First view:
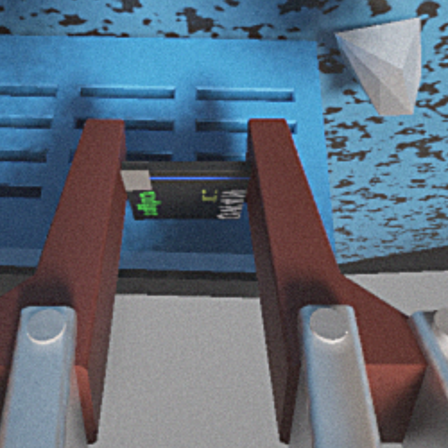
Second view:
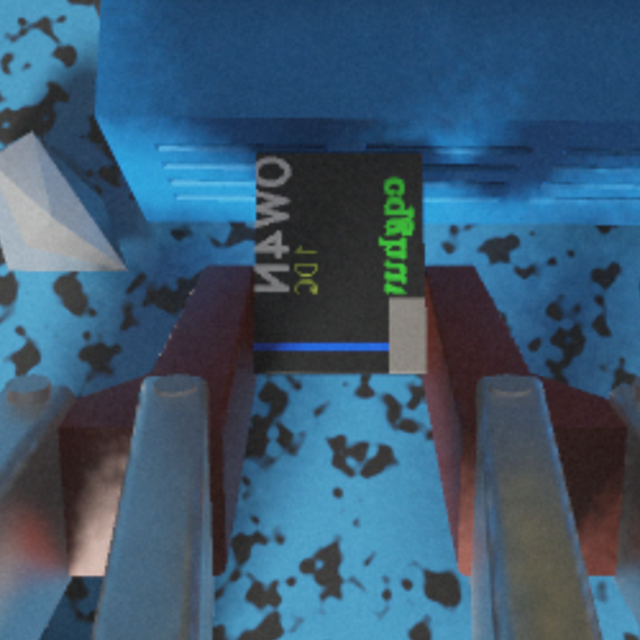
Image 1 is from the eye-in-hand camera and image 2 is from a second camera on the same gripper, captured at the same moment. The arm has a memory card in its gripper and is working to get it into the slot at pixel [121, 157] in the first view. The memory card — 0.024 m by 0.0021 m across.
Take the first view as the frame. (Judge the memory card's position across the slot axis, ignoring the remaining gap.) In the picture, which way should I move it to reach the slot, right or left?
left
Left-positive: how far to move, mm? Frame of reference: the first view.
13 mm
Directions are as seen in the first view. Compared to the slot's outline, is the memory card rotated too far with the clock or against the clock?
against
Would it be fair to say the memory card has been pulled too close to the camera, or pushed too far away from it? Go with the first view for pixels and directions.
pulled
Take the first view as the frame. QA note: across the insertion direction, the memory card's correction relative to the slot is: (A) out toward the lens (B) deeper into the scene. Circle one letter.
B
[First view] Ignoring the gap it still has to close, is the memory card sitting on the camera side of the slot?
Yes
